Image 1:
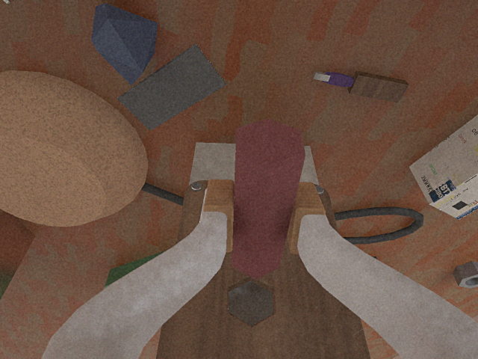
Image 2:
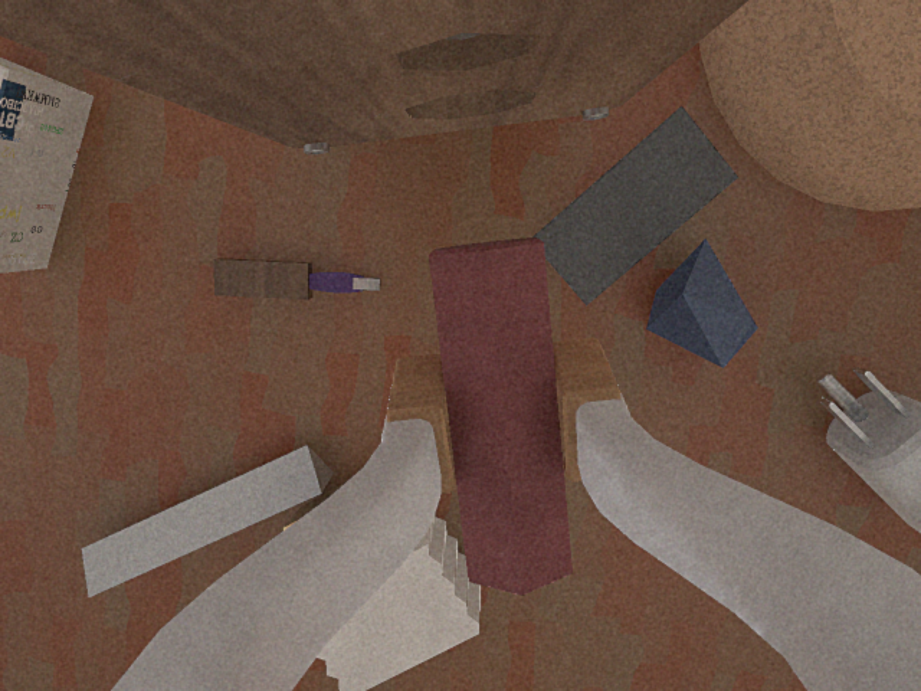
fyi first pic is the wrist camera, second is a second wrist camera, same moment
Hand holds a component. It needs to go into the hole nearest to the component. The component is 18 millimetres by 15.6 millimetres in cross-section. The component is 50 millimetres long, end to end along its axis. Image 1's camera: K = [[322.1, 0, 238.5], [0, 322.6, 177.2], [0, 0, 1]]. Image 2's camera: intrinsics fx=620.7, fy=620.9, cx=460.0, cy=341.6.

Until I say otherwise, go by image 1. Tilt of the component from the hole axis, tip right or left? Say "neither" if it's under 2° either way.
neither

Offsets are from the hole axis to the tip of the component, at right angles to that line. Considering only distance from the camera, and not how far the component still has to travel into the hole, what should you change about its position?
Move it closer to the camera

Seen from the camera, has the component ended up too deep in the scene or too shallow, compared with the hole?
Too deep
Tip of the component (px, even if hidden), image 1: [255, 256]
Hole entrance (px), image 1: [251, 298]
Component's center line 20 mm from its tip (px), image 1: [259, 219]
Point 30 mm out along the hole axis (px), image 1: [256, 256]
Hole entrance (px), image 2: [465, 57]
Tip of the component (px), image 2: [485, 243]
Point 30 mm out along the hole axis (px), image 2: [490, 289]
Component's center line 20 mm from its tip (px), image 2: [499, 380]
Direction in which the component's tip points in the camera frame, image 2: [-0.11, -0.98, -0.19]
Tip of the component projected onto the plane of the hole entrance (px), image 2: [466, 65]
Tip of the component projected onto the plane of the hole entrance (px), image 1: [250, 289]
